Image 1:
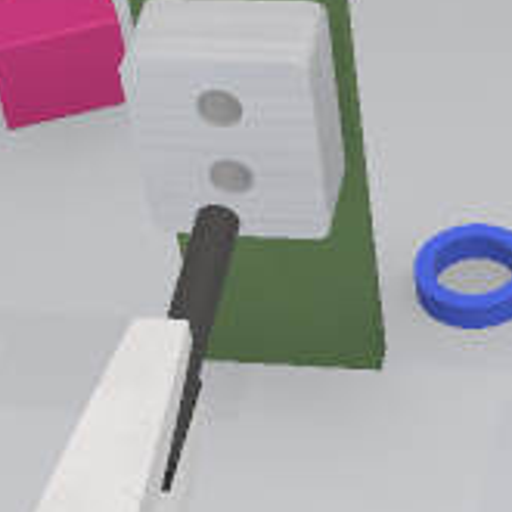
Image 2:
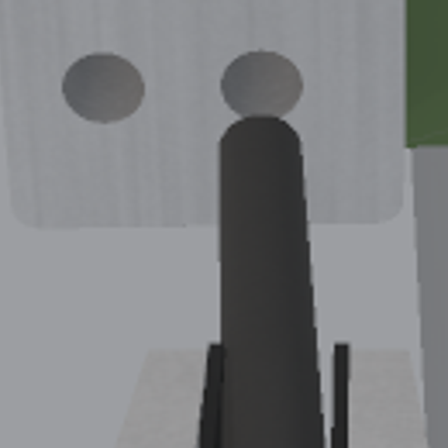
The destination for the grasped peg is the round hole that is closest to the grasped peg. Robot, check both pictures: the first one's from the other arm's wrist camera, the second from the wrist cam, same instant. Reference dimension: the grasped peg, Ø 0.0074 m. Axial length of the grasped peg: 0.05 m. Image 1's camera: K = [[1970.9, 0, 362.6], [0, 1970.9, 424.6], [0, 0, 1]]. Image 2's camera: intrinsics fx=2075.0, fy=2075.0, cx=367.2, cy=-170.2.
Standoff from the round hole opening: 10.8 mm
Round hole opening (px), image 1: [231, 177]
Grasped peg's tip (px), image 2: [260, 150]
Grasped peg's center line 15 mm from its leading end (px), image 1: [199, 286]
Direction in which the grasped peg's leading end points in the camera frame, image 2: [-0.07, -0.41, 0.91]
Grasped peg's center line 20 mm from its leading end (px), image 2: [266, 289]
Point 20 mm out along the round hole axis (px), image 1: [206, 258]
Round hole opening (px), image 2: [261, 86]
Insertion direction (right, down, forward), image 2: [-0.03, -0.41, 0.91]
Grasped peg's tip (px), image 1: [218, 220]
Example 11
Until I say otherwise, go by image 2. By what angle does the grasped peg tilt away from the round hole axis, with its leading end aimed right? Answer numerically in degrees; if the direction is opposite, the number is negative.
-3
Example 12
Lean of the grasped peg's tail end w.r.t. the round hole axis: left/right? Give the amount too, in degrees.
Right, 3 degrees
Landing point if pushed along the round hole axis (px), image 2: [262, 86]
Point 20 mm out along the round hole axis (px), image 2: [257, 210]
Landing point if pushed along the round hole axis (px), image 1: [231, 177]
